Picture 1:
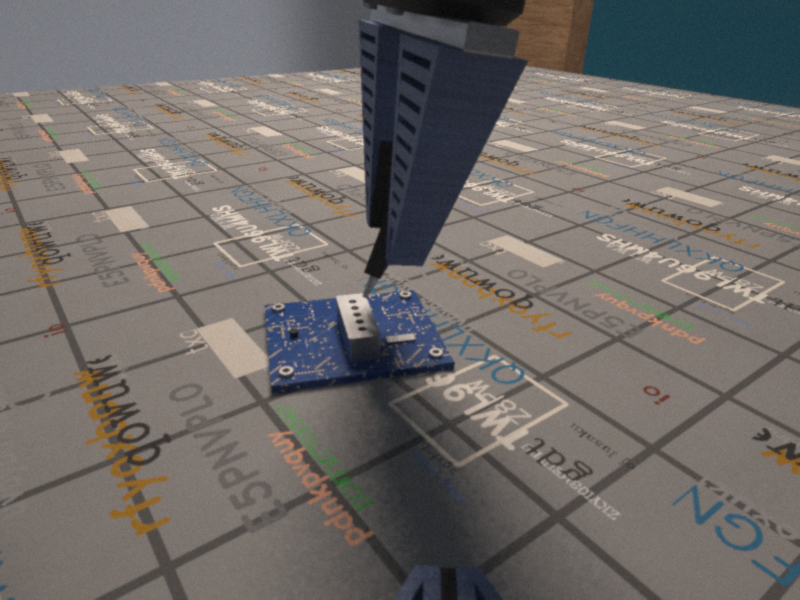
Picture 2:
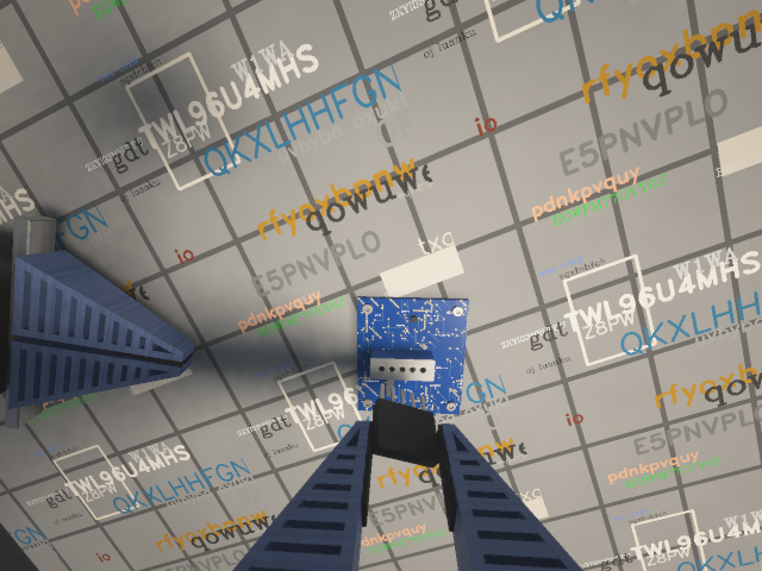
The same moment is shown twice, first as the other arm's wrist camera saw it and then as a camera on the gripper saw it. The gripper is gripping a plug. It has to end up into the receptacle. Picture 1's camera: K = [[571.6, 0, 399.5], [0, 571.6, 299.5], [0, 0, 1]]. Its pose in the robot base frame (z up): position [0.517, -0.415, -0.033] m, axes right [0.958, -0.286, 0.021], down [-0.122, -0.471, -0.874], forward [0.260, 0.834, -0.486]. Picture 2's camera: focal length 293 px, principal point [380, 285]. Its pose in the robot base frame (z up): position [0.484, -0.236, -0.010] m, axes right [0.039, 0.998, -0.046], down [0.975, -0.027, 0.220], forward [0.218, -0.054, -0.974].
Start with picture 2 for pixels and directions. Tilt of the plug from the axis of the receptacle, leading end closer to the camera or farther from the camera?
closer

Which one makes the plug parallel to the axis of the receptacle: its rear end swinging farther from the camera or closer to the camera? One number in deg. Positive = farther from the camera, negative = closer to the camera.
-20.7
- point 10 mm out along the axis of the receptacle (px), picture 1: [356, 290]

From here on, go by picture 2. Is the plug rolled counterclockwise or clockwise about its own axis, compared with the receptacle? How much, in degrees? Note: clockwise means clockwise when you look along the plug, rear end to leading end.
23.9° clockwise

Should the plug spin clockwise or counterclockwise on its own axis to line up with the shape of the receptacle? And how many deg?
23.9° counterclockwise

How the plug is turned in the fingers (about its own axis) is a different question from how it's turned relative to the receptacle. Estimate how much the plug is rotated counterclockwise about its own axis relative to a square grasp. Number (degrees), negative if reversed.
-24.4
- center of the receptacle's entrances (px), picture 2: [402, 369]
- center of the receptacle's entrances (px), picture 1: [357, 314]

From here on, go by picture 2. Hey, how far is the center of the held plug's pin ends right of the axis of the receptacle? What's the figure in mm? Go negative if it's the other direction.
-0.4
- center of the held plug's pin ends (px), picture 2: [402, 391]
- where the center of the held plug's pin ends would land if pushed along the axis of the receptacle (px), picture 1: [370, 313]
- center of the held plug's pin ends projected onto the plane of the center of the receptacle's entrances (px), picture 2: [401, 378]
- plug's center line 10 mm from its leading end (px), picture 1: [379, 264]
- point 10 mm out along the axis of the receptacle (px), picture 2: [402, 380]

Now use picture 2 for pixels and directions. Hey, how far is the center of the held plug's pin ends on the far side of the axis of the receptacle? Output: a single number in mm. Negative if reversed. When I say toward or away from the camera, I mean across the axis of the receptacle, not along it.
5.0

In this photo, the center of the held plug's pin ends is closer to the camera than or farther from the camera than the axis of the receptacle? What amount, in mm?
5.0 mm farther
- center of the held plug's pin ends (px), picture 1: [370, 288]
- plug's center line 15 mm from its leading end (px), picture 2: [404, 421]

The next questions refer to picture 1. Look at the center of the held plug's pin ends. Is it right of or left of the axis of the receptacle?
right

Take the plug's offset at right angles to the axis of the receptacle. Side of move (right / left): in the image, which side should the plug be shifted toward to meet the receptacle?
Left

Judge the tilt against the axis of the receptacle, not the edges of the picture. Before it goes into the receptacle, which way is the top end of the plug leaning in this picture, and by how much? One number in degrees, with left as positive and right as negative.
-19.8°
